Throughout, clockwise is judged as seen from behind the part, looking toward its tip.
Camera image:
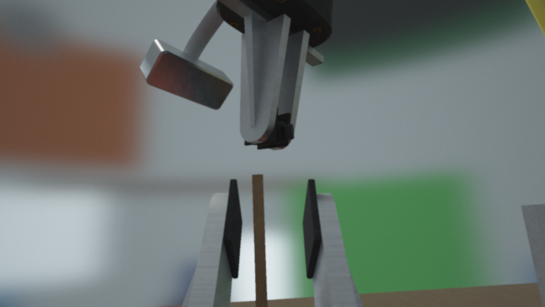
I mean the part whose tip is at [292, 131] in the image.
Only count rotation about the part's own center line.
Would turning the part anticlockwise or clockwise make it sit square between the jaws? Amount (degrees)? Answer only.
Anticlockwise, 16 deg
